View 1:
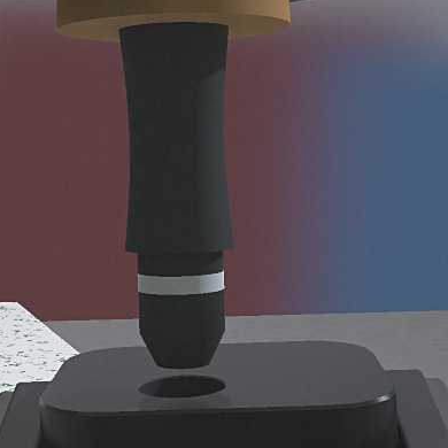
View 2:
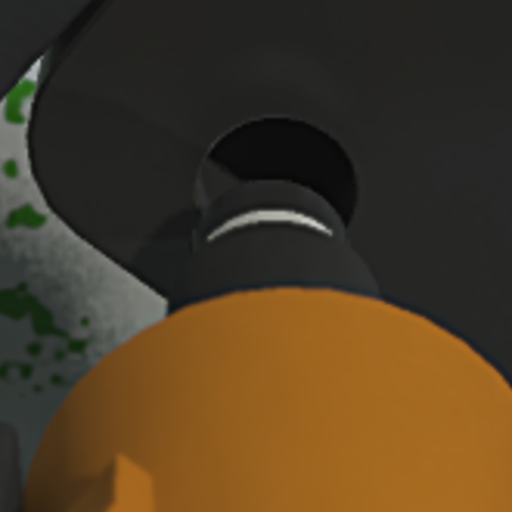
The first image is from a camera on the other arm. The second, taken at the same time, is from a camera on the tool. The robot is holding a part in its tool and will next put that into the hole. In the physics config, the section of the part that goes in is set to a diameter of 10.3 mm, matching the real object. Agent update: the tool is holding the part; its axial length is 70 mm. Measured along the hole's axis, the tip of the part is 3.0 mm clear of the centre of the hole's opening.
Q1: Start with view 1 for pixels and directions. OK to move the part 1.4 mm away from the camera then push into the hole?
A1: Yes. It's already straight, so go ahead.
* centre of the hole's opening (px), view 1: (181, 386)
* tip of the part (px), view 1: (183, 363)
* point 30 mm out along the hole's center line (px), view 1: (171, 137)
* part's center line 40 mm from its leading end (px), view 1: (173, 28)
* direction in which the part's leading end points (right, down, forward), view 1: [0.03, 1.00, 0.00]
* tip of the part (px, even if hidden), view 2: (267, 230)
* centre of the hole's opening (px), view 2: (276, 193)
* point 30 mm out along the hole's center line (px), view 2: (279, 409)
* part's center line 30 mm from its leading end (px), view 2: (283, 449)
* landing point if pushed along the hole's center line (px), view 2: (267, 211)
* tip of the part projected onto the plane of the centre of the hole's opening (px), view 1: (184, 388)
